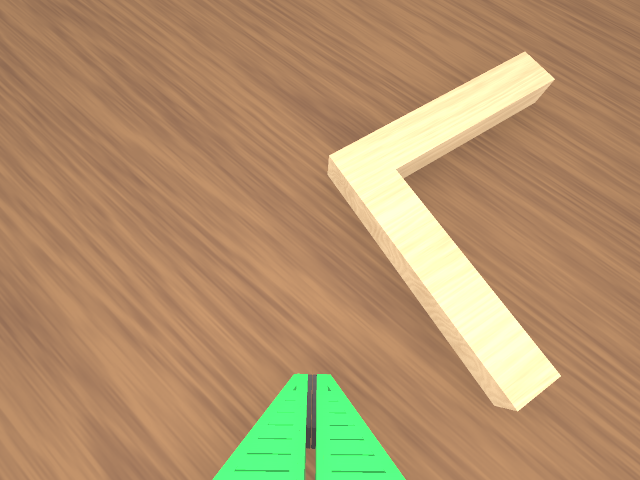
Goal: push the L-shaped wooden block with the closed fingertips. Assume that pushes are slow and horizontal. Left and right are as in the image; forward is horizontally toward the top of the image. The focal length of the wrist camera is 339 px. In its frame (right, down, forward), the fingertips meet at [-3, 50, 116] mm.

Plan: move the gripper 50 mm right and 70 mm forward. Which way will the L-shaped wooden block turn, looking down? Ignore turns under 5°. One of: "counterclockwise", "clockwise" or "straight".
straight

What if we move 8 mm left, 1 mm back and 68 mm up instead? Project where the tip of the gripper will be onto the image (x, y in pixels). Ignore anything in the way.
[260, 422]
